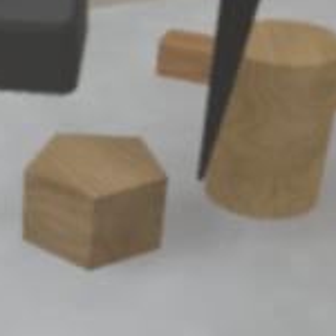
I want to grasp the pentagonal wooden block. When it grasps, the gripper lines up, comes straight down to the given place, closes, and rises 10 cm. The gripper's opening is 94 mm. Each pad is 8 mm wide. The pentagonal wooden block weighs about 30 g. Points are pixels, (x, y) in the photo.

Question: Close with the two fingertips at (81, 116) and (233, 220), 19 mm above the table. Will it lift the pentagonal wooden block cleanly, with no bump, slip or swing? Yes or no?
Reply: No
